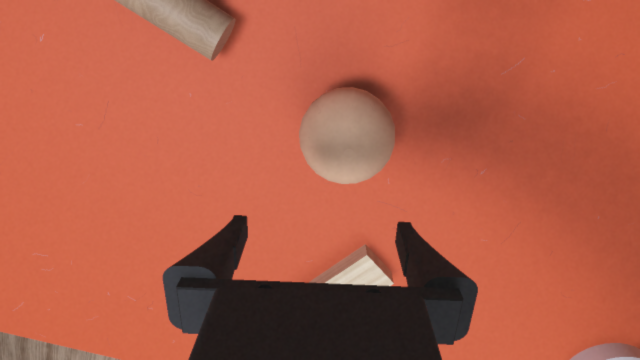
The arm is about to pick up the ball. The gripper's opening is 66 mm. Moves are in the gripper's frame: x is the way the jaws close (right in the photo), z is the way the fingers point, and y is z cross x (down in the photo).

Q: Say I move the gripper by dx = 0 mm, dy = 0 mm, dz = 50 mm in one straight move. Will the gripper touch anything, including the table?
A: No.
